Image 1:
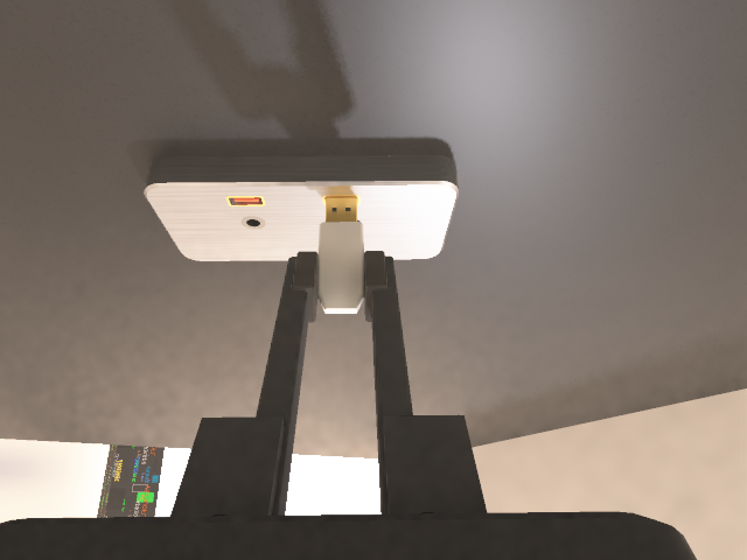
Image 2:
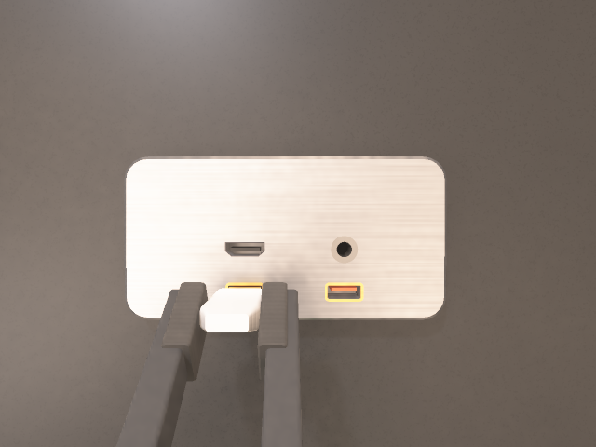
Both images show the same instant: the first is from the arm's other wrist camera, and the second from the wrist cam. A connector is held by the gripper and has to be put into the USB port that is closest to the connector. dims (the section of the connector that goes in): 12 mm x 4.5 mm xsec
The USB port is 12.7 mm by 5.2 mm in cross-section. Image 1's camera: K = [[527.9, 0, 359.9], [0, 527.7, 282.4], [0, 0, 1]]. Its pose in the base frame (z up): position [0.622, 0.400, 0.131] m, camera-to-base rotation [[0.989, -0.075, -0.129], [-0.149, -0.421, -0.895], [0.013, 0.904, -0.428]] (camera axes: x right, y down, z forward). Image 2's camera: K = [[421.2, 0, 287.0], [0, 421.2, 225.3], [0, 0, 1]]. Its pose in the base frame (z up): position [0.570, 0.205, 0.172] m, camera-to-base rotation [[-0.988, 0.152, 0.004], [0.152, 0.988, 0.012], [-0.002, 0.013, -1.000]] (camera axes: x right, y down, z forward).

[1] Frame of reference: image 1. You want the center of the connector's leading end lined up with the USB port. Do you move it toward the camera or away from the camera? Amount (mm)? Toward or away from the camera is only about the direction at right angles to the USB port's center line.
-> away, 0.2 mm
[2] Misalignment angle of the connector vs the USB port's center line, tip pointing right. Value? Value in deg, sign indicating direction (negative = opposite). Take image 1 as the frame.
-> 0
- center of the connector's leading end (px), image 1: (341, 200)
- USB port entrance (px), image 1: (341, 200)
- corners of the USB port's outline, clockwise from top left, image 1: (325, 196), (357, 196), (357, 203), (325, 204)
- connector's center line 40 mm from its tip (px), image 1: (341, 293)
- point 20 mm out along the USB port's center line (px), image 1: (341, 244)
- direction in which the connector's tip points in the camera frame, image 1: [-0.01, -0.90, 0.43]
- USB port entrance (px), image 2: (244, 292)
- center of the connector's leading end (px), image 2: (244, 292)
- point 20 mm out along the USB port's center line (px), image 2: (238, 302)
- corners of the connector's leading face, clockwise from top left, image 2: (228, 286), (260, 286), (260, 298), (229, 298)
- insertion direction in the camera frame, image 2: [0.00, -0.01, 1.00]
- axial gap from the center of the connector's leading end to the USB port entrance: 0.2 mm
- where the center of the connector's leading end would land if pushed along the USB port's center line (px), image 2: (244, 292)
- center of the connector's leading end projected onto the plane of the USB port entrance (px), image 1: (341, 200)
